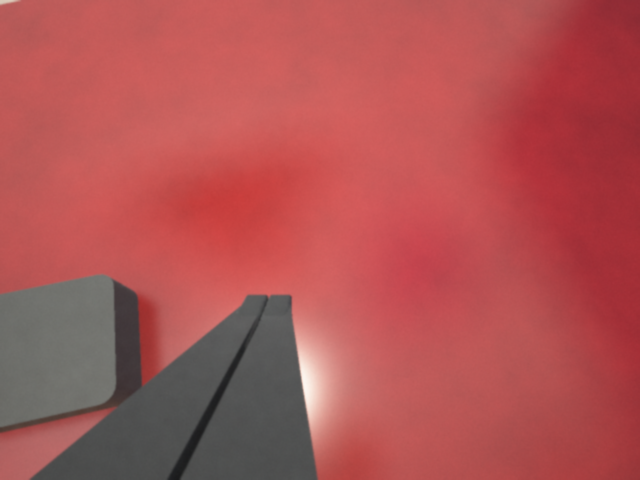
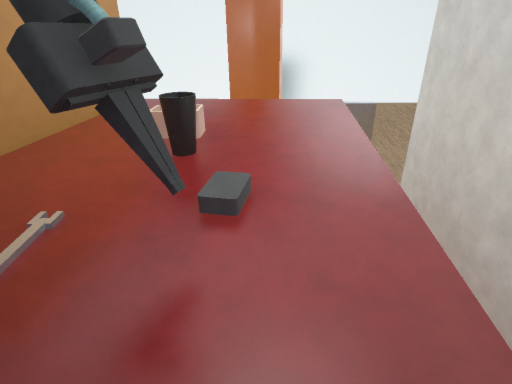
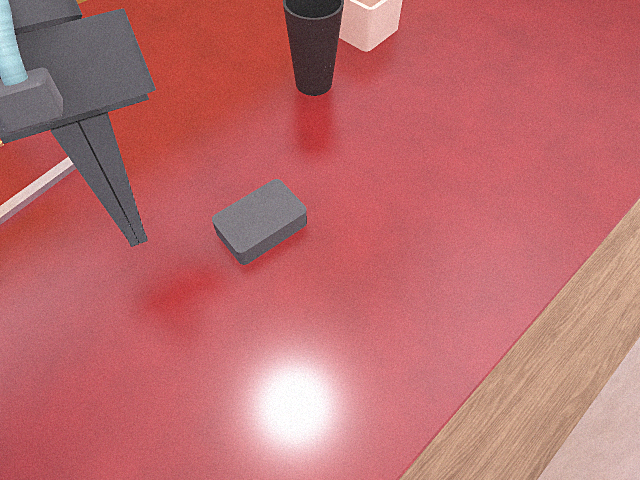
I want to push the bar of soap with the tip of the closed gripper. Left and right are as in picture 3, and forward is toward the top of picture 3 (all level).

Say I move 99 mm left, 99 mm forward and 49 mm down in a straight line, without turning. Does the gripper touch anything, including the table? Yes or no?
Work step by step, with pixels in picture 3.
Path of the gripper's tip: (139, 242) to (79, 185)
Height above the table: 66 mm to 17 mm
Nothing is in the way.
Answer: No
